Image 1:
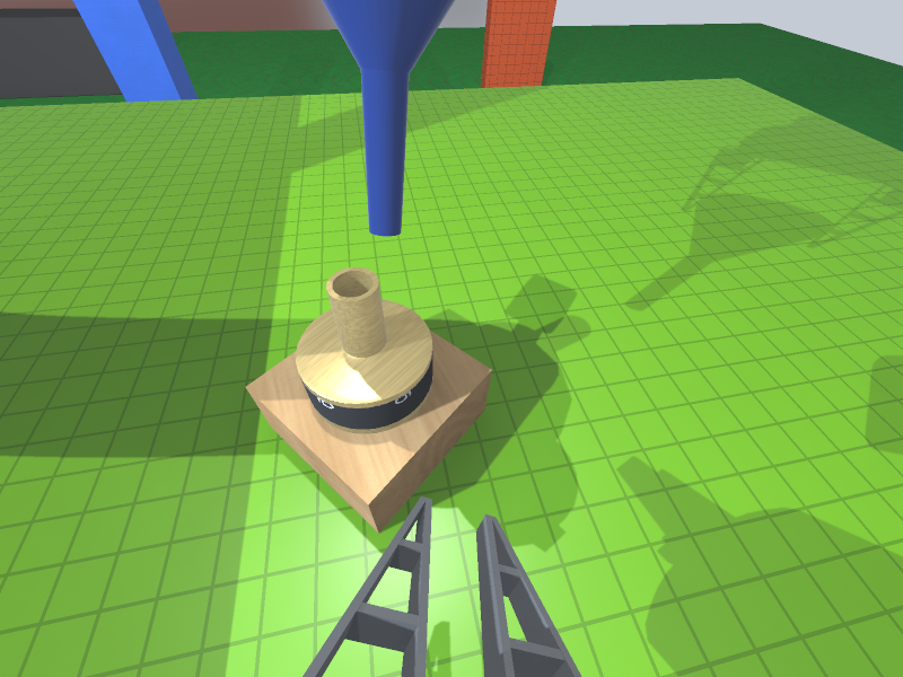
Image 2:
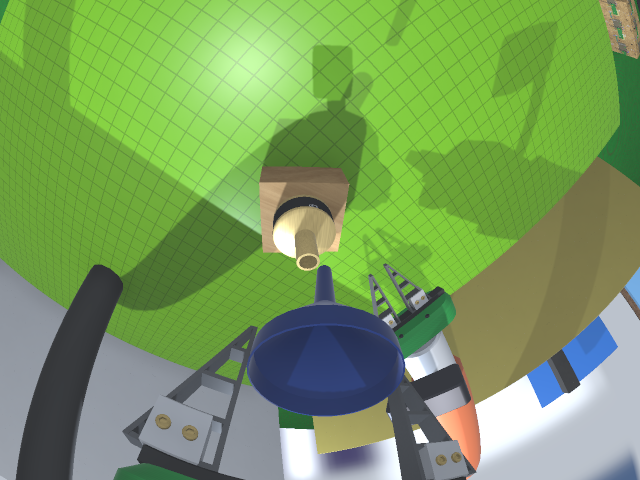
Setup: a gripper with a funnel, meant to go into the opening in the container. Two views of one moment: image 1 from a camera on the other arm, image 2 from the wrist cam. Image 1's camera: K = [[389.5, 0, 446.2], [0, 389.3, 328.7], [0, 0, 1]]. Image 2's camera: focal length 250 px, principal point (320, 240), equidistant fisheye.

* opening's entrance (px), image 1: (352, 283)
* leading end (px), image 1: (385, 231)
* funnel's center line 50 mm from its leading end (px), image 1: (385, 33)
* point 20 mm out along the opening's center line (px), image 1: (342, 234)
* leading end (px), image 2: (324, 271)
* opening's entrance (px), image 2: (308, 262)
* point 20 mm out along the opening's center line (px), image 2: (310, 281)
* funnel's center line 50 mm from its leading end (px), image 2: (325, 318)
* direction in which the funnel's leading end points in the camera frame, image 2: [0.01, -0.37, 0.93]
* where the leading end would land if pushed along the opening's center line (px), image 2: (320, 252)
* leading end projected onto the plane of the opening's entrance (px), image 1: (390, 280)

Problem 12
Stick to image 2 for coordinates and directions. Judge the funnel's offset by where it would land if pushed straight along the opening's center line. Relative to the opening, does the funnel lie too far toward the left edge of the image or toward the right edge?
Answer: It lies too far toward the right edge.

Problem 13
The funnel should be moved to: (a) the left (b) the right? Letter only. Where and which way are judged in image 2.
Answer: a

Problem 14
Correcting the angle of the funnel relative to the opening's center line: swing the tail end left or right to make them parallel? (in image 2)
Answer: right

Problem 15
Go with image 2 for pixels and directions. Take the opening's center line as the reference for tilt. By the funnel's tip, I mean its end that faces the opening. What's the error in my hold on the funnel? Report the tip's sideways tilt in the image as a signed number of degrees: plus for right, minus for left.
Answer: 6°

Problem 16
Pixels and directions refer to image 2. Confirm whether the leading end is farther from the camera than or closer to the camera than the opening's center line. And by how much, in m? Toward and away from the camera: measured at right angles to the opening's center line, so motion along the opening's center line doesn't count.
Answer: closer, 0.0080 m

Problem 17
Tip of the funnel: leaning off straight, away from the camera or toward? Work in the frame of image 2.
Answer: Away

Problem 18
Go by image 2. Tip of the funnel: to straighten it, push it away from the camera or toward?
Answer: Toward
